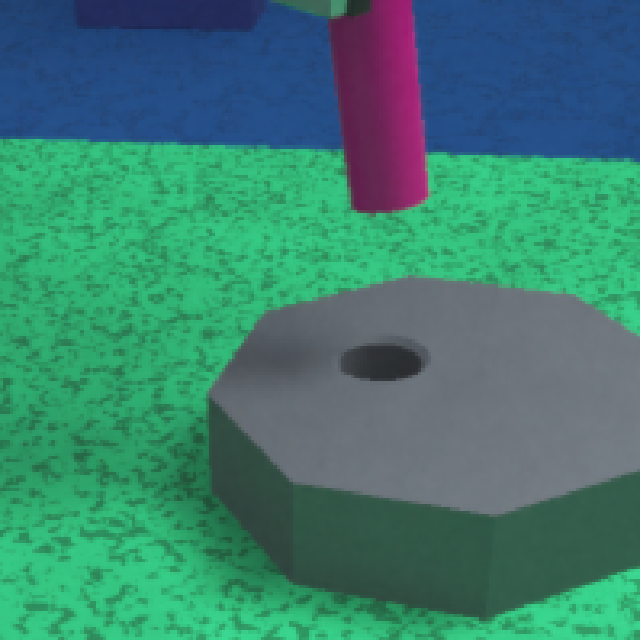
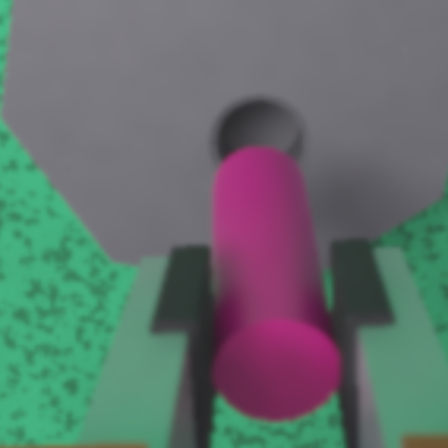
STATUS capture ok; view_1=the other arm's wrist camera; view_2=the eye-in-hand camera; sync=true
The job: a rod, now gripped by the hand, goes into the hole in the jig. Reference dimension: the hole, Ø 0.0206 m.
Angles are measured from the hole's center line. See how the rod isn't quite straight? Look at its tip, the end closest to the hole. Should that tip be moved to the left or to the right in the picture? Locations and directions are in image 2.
Right
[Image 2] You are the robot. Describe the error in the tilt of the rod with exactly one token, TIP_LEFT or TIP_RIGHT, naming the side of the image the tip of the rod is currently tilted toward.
TIP_LEFT
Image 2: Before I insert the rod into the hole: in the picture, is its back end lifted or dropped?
Dropped
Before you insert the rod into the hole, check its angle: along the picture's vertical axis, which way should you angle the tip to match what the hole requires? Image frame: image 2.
Down
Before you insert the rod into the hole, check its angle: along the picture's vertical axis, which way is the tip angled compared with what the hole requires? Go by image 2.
Up
